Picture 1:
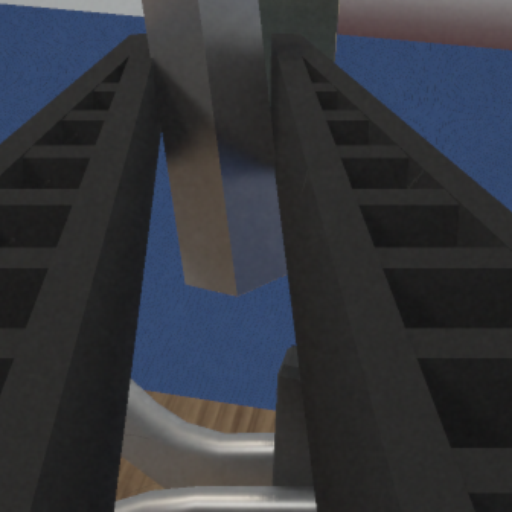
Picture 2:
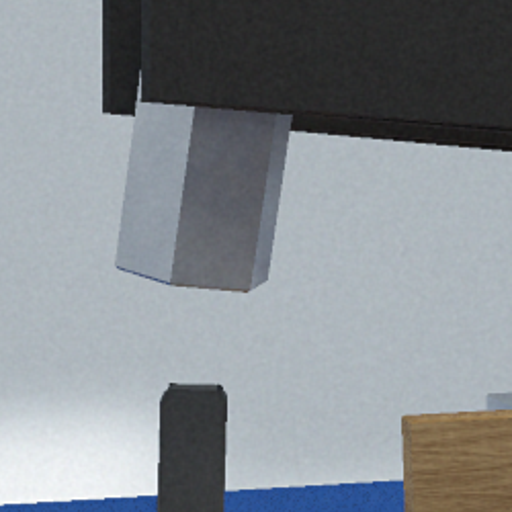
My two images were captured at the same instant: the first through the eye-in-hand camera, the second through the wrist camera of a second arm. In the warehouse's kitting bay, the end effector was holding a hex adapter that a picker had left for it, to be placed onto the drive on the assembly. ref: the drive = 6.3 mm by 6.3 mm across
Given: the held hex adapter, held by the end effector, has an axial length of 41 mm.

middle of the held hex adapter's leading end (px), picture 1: (236, 264)
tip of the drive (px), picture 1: (308, 358)
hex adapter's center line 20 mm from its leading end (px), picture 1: (216, 116)
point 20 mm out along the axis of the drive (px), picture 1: (317, 209)
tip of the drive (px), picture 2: (194, 386)
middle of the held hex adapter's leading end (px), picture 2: (192, 276)
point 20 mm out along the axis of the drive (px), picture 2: (201, 179)
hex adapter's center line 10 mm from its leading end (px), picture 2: (208, 164)
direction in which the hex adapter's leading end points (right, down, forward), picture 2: [-0.14, 0.98, 0.11]
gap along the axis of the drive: 11.1 mm
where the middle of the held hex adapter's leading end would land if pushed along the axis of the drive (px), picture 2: (188, 400)
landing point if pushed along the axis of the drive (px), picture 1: (233, 343)
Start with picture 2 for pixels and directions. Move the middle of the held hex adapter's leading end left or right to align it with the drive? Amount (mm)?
0.5 mm right
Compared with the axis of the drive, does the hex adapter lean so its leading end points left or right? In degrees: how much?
6.3 degrees left
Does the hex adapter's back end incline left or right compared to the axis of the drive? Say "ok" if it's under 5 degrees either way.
right
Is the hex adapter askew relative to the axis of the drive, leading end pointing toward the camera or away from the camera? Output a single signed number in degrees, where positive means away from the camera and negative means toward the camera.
6.8
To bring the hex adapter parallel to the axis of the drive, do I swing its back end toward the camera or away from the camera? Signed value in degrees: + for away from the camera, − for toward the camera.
6.8
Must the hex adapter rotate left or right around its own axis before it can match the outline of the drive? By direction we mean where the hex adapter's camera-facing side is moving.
left
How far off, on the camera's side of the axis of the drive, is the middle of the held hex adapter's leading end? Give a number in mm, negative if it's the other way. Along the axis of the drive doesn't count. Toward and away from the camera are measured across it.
9.6
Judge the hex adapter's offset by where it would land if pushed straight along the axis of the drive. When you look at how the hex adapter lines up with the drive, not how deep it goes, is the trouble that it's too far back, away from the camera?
No
